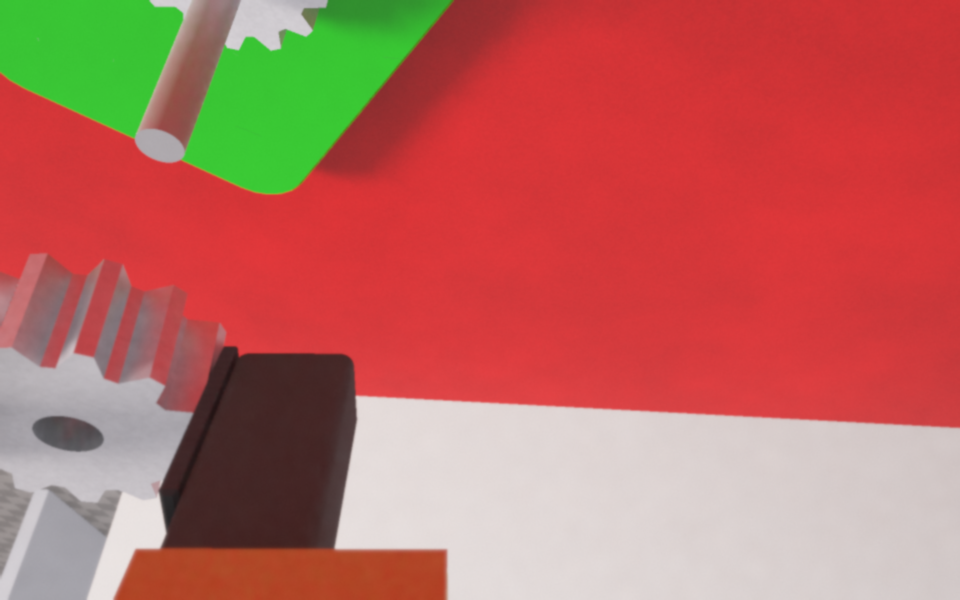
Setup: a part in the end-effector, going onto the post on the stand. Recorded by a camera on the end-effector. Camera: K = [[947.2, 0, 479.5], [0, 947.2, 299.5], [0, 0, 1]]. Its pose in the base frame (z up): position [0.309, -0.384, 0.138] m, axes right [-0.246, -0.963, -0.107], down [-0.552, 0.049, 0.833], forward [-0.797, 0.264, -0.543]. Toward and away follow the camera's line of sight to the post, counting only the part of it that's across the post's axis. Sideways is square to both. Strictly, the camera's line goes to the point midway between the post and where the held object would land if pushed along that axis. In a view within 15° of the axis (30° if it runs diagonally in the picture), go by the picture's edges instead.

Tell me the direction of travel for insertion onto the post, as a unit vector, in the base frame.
[0.00, 0.00, -1.00]
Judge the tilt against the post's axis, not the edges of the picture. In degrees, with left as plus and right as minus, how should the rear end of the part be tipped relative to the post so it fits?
+3°
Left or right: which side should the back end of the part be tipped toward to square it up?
Left
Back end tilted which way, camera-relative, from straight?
Toward the camera.
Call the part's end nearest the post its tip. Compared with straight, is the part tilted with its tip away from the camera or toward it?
It's tilted with its tip away from the camera.
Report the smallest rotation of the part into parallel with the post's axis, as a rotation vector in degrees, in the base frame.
[-8, -5, 0]
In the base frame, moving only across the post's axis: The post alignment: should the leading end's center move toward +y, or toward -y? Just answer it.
+y
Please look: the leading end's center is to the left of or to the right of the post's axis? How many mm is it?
right, 1.4 mm
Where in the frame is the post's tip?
(159, 146)
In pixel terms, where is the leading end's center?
(96, 344)
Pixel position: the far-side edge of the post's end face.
(154, 159)
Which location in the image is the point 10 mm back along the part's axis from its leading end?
(73, 418)
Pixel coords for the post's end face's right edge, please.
(183, 155)
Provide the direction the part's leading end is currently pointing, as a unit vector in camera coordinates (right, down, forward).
[-0.01, -0.77, 0.64]
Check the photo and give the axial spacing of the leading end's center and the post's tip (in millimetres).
30.2 mm
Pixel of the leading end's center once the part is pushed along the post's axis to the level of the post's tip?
(171, 147)
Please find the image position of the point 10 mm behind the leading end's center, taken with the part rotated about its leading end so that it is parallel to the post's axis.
(66, 423)
